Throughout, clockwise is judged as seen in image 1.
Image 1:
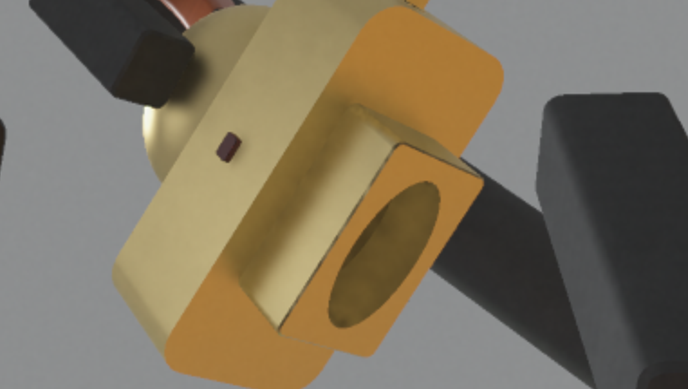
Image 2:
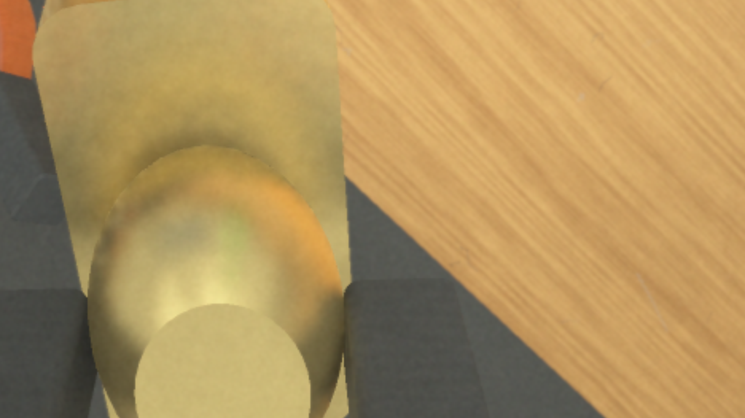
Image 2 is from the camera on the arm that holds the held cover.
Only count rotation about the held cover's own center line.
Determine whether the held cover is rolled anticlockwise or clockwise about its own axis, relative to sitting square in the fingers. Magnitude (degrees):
3 deg clockwise
